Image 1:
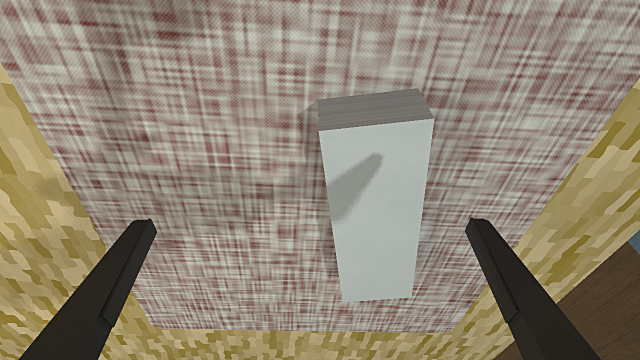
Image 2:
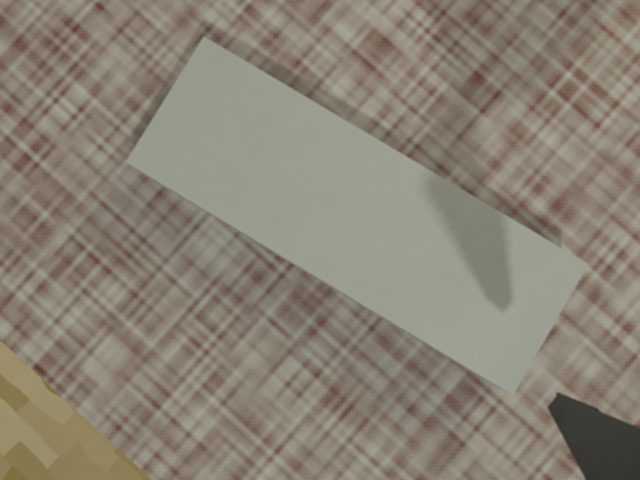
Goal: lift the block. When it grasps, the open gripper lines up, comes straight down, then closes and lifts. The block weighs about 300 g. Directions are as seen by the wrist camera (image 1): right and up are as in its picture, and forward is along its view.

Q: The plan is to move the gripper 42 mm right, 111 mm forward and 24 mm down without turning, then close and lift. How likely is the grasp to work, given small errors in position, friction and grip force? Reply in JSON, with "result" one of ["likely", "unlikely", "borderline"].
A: {"result": "borderline"}

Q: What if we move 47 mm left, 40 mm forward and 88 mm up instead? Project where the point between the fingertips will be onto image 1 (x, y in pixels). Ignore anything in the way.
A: (214, 27)

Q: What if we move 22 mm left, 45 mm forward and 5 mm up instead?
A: (270, 201)
